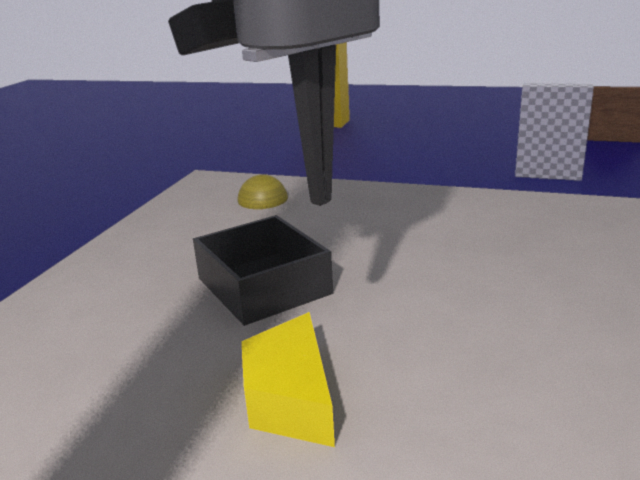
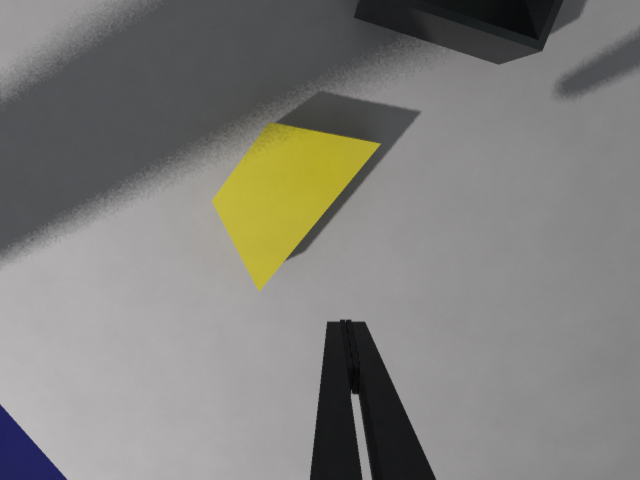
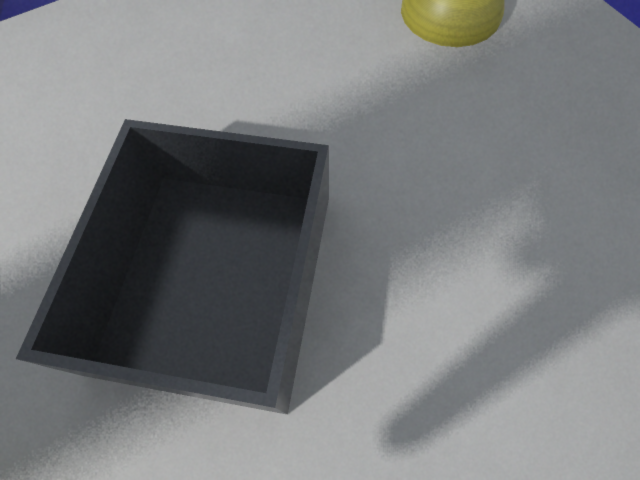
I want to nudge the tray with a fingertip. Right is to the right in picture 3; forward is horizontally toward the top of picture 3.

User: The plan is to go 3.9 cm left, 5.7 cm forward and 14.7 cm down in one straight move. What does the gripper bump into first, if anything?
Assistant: The trapezoidal block
